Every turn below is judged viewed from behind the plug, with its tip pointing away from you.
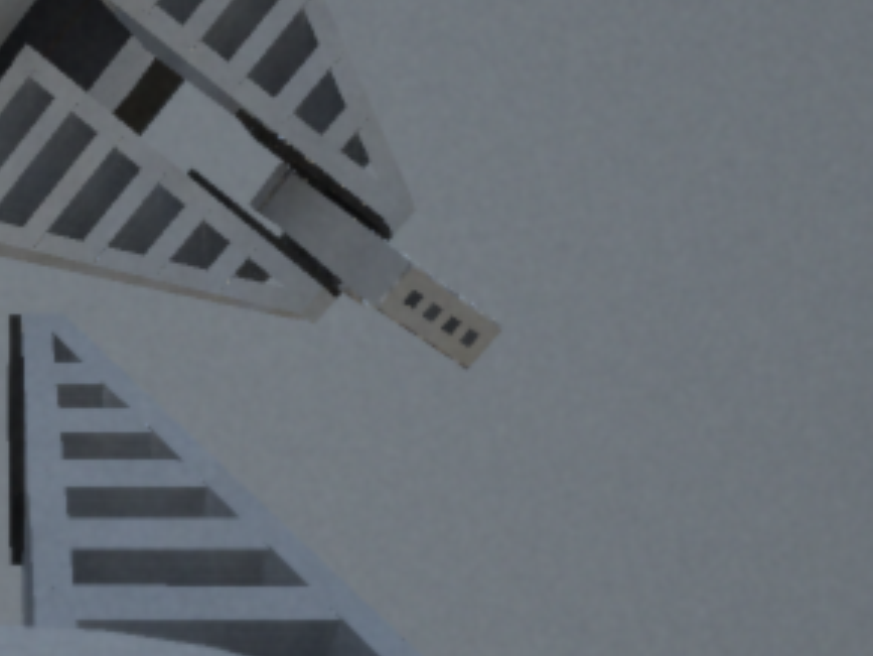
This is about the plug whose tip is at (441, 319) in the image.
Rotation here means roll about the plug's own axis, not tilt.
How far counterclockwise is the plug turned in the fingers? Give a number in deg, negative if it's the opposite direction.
-5
